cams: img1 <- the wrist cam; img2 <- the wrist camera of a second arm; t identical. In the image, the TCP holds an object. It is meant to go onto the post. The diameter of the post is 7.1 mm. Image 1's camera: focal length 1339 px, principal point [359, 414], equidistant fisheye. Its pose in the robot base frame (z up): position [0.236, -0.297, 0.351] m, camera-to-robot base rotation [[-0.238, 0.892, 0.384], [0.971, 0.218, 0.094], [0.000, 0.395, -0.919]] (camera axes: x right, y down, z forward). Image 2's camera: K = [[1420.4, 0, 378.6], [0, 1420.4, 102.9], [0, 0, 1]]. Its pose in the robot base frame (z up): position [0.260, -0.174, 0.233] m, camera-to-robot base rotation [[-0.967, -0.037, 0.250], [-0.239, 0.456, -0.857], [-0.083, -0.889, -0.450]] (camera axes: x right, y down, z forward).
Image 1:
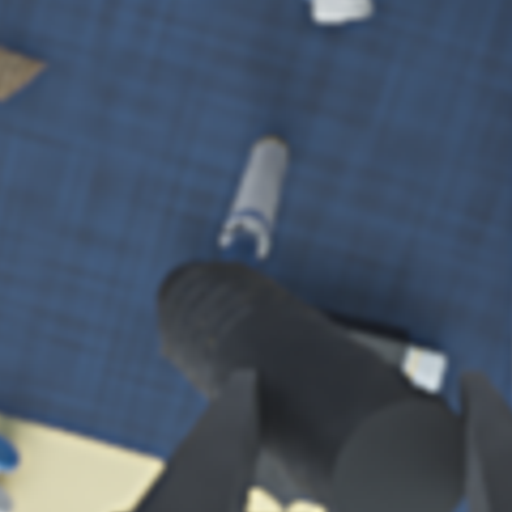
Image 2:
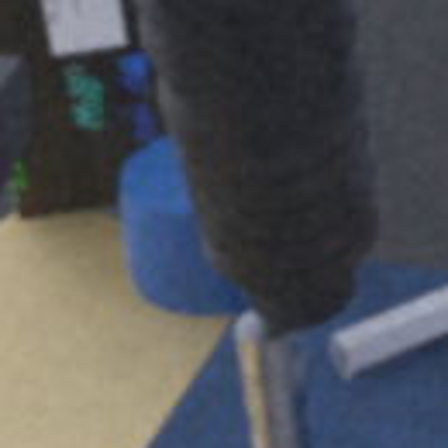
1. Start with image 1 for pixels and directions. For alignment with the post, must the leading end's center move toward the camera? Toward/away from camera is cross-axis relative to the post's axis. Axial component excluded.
no

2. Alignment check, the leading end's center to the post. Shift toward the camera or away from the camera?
away

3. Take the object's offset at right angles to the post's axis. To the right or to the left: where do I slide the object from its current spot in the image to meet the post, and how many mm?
To the right, 5.6 mm

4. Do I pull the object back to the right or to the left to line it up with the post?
right

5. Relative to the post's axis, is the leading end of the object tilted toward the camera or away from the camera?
away

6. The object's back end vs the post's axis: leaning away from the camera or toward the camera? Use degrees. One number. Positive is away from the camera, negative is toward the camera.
-10
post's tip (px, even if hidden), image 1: [222, 316]
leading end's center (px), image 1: [193, 299]
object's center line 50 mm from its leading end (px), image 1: [310, 396]
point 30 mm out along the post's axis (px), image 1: [203, 381]
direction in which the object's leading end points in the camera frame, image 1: [-0.42, -0.34, 0.84]
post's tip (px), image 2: [265, 324]
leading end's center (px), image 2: [300, 280]
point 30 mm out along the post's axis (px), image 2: [232, 96]
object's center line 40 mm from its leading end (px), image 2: [259, 65]
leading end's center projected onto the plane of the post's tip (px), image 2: [303, 300]
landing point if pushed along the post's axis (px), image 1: [195, 294]

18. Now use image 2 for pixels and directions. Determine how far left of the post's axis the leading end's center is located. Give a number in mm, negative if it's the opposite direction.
-4.7

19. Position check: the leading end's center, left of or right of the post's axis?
right
